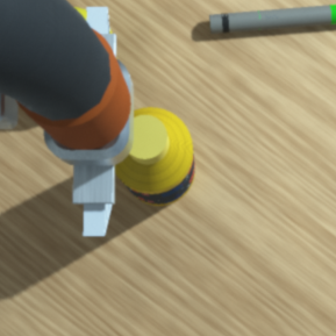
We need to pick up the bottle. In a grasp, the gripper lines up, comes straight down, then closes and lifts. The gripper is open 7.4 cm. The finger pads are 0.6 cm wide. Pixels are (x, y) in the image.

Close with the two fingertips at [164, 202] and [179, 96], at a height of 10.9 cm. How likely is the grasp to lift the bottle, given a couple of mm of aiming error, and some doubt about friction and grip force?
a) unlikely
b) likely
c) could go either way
c
